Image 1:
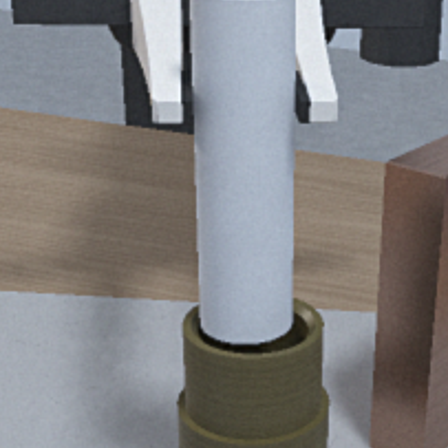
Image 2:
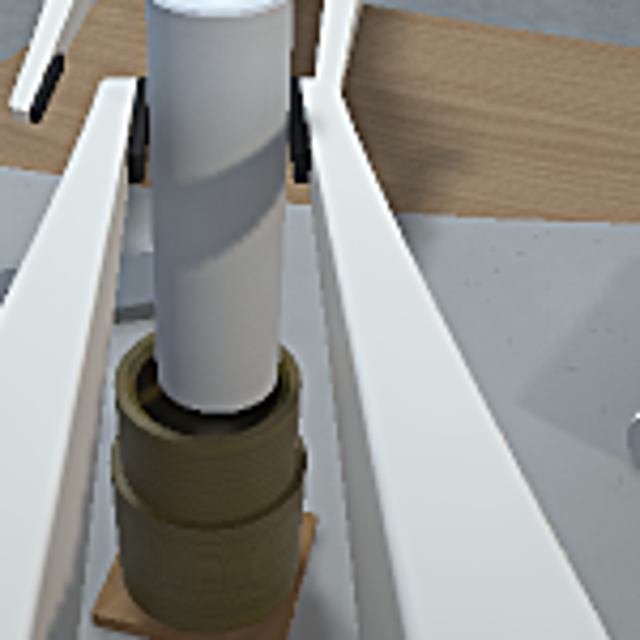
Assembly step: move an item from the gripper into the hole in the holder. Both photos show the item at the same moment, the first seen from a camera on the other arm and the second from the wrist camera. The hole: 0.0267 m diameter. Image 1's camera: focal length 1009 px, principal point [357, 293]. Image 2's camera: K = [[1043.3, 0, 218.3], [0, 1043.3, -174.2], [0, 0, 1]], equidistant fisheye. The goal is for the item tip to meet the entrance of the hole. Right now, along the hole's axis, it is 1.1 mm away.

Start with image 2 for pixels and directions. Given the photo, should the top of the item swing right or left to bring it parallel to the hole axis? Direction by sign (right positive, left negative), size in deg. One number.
0
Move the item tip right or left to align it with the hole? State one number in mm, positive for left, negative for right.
+1.7
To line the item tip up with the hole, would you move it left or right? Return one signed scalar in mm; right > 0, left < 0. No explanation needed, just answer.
-1.7
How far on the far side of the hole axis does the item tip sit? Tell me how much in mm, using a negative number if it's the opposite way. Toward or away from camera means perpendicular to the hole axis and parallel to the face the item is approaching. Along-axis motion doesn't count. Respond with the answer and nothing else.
+1.1
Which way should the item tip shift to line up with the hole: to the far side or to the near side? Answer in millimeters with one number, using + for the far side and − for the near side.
-1.1
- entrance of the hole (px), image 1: [253, 323]
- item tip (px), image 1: [246, 321]
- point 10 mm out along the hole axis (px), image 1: [253, 285]
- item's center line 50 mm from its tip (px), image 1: [244, 117]
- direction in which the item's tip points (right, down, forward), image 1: [-0.04, 0.90, 0.44]
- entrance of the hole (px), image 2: [207, 379]
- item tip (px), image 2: [217, 371]
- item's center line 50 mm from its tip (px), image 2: [218, 142]
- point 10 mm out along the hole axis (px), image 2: [207, 340]
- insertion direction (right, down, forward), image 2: [0.00, 0.97, 0.24]
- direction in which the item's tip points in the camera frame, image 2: [0.00, 0.97, 0.24]
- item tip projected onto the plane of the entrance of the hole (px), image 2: [217, 375]
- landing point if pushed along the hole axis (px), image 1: [246, 325]
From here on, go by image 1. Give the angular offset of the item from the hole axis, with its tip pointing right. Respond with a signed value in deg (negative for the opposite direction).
0
